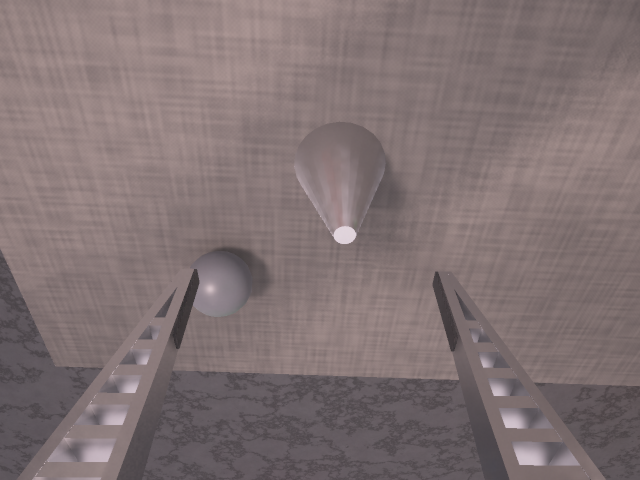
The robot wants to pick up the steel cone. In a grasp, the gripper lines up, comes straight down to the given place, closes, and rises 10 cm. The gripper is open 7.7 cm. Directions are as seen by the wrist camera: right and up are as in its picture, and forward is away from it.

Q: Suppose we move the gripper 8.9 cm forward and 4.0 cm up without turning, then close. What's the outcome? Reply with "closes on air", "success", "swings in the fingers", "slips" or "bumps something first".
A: success

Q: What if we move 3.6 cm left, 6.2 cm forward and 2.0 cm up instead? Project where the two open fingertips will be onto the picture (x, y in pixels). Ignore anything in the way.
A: [156, 222] and [322, 224]

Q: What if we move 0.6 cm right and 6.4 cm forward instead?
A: [247, 265] and [412, 267]

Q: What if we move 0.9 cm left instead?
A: [171, 275] and [406, 278]

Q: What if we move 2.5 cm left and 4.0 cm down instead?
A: [122, 397] and [357, 399]

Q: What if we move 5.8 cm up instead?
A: [198, 96] and [433, 99]

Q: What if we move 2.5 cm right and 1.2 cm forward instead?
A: [279, 272] and [496, 275]

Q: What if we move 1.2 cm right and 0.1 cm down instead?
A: [236, 277] and [470, 280]
